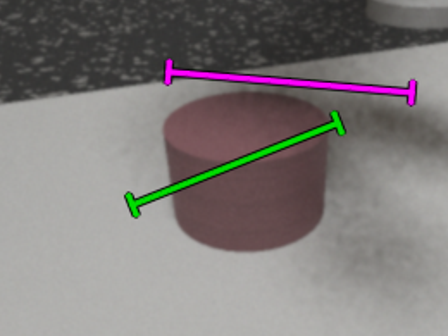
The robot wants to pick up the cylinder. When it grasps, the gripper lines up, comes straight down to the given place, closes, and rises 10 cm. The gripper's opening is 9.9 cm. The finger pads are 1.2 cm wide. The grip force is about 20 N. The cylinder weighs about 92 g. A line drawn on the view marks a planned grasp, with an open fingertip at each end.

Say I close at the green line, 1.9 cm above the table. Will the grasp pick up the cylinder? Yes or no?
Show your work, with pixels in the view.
Open fingertips: [132, 204] and [337, 123]
Way in: clear.
The fingers overlap it by 1.7 cm from their tips.
Width at the pads: 5.9 cm
Once gripped, the pads press on it head-on.
Weight: about 92 g
Center of mass: [248, 165], 0.3 cm horizontally from the middle of where it's gripped
The pads can hold that.
Answer: Yes
